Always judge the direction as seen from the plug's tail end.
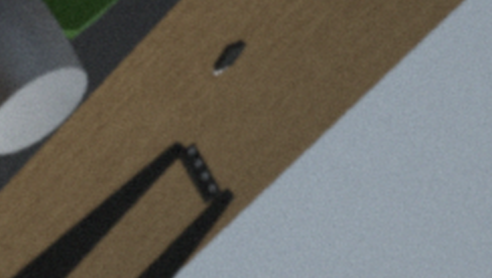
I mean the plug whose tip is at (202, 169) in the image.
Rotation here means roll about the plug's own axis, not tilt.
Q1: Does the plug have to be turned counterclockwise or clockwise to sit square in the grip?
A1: Clockwise
